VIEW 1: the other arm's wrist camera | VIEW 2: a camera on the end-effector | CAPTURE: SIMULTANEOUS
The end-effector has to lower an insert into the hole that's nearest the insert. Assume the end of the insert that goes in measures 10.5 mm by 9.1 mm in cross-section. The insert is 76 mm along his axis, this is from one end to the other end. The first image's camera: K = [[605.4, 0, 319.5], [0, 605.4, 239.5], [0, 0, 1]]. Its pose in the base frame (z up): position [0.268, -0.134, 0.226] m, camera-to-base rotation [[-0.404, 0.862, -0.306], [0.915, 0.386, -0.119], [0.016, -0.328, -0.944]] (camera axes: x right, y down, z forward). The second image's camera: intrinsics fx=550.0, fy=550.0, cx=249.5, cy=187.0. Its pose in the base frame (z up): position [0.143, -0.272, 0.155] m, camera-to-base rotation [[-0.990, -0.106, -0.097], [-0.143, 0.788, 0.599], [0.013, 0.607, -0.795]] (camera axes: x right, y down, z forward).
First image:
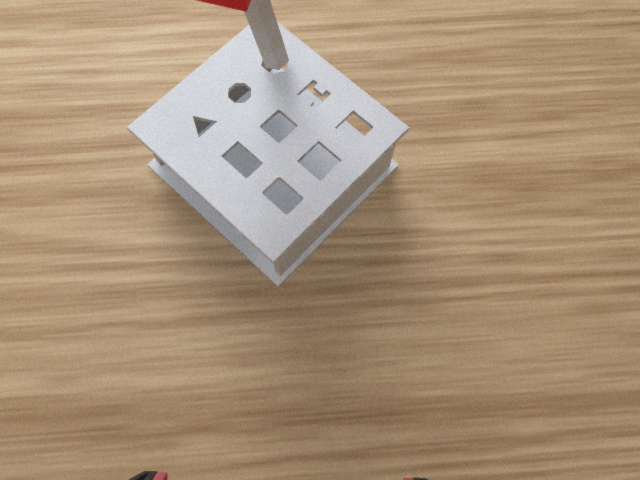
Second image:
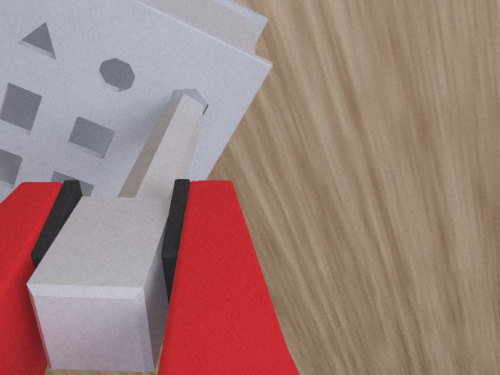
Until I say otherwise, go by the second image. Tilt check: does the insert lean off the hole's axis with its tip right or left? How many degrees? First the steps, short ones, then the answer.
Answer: Tip at [185, 113]
50 mm back along its center line: [138, 224]
If it were straight, that would be at [162, 255]
The difference has a component of 28.2 px left
At about 5.86 px/mm, that's 28.2 / 5.86 = 4.8 mm
Its tail end leans asin(4.8 / 50) = 6° that way, so its tip points right
So: 6° right

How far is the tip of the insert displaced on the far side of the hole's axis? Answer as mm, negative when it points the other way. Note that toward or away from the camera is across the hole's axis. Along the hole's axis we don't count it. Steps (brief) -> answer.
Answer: The second image: tip at [185, 113], hole at [186, 106]
The first image: tip at [275, 58], hole at [275, 62]
Let g be the gap along the axis, d the offset away from the second image's camera, and s the offset to the right in the second image
s ≈ -0.2 mm
In the second image it looks 1.9 mm out along the axis: 0.49 g + 0.87 d = 1.9
In the first image it looks 1.2 mm out along the axis: 0.58 g - 0.45 d + 0.68 s = 1.2
Solving: g = 2.8 mm, d = 0.6 mm
So: 0.6

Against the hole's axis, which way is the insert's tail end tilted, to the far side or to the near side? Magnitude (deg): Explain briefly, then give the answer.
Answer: If it were straight, the insert would be seen about 30° from end-on
It's seen about 24° from end-on
Its tail end leans 30 - 24 = 6° to the near side, so its tip points to the far side
So: 6° to the near side

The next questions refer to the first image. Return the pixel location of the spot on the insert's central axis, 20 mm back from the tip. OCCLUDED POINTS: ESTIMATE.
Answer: [263, 24]

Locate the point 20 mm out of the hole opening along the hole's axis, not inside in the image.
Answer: [271, 27]

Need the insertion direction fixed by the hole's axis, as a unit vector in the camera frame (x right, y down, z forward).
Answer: [-0.02, 0.33, 0.94]

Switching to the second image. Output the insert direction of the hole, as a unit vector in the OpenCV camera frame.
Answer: [-0.01, -0.61, 0.79]

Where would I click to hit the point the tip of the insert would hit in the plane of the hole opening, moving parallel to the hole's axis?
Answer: [185, 108]

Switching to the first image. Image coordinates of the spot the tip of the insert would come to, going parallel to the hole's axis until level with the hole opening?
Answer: [276, 63]

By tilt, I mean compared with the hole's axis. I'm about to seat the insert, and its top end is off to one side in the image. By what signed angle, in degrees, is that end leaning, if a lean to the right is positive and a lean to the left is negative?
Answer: -9°

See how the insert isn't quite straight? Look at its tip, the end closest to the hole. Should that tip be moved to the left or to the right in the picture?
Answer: Left
